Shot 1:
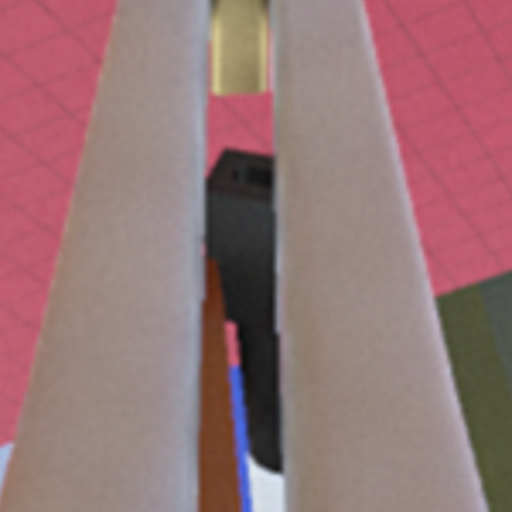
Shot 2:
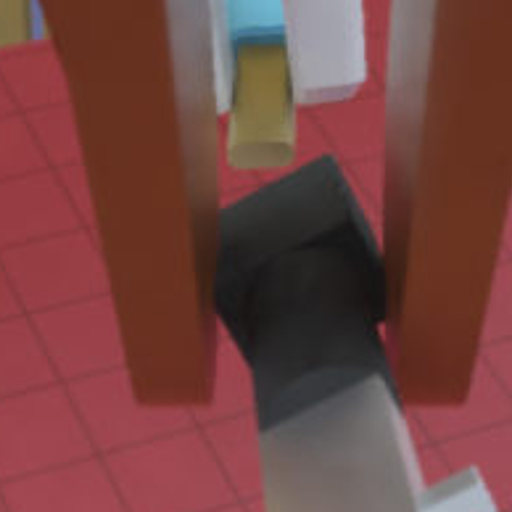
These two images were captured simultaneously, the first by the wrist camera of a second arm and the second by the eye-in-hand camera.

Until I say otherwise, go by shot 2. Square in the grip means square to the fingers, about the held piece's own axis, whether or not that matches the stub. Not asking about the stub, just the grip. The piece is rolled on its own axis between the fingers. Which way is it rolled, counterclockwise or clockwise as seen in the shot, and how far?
Counterclockwise, 27.4°

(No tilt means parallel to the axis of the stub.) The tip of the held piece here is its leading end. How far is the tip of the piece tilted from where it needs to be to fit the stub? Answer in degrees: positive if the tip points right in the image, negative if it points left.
-3.8°

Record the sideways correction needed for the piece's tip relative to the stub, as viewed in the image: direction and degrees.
Right, 3.8°

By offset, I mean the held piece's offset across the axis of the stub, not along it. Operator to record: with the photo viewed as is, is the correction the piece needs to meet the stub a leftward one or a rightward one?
Leftward

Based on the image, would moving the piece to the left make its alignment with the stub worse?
No

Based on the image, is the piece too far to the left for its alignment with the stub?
No

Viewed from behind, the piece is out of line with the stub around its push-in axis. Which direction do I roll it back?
Clockwise

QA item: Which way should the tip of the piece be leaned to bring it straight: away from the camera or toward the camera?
The tip should be leaned 7.4° toward the camera.
